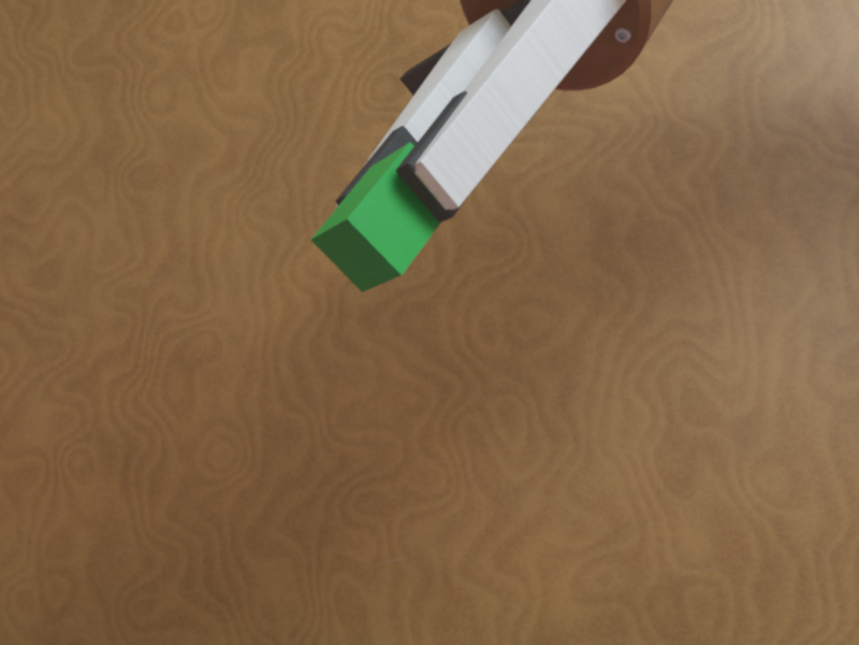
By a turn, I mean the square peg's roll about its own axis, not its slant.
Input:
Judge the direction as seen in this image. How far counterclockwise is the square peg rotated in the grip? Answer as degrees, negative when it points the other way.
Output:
3.9

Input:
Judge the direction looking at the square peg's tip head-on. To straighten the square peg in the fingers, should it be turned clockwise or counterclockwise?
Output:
Clockwise

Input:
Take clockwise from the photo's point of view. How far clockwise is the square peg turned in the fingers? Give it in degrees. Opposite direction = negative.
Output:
-3.9

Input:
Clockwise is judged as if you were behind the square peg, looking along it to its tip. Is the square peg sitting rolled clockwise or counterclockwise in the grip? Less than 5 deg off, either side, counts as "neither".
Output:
neither
